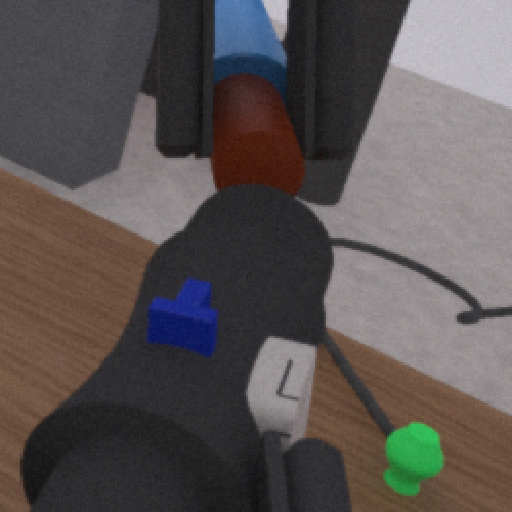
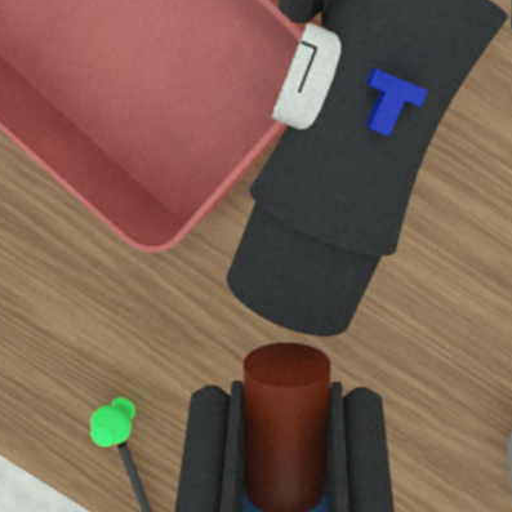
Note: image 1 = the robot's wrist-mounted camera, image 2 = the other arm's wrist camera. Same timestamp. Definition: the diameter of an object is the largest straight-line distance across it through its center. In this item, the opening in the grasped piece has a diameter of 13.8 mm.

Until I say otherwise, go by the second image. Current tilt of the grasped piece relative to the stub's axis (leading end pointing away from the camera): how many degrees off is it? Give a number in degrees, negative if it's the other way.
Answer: 0

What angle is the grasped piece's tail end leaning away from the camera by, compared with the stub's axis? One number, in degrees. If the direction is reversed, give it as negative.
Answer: 0

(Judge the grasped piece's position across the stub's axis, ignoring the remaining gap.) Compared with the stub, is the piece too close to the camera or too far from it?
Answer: Too far

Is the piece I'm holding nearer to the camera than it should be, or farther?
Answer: It's farther than it should be.

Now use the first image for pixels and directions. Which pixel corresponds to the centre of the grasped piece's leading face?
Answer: [259, 250]

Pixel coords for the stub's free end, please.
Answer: [259, 173]

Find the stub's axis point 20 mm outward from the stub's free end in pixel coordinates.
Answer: [278, 246]

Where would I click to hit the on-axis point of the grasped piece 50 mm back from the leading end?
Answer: [133, 505]

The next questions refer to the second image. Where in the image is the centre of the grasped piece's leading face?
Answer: [287, 299]

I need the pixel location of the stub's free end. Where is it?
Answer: [287, 363]

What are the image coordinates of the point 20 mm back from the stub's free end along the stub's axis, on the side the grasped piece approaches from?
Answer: [289, 235]

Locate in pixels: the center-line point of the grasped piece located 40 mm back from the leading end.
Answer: [392, 56]

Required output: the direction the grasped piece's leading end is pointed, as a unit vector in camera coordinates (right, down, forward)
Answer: [-0.37, 0.88, 0.30]

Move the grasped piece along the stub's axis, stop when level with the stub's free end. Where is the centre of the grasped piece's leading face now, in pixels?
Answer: [287, 334]

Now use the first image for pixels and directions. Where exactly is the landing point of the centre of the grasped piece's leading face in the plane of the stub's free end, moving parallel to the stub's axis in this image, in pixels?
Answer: [254, 228]

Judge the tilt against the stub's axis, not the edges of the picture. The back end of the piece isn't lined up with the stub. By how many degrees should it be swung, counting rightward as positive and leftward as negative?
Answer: +20°
